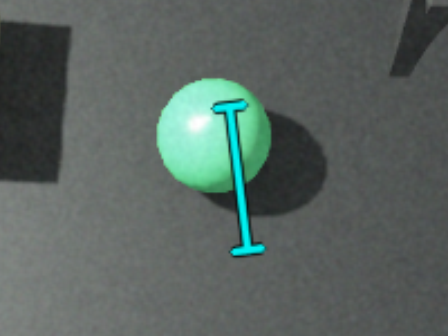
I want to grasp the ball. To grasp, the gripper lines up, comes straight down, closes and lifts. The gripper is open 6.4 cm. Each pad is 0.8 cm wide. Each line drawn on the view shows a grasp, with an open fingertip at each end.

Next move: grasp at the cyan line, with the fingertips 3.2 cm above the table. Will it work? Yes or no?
No
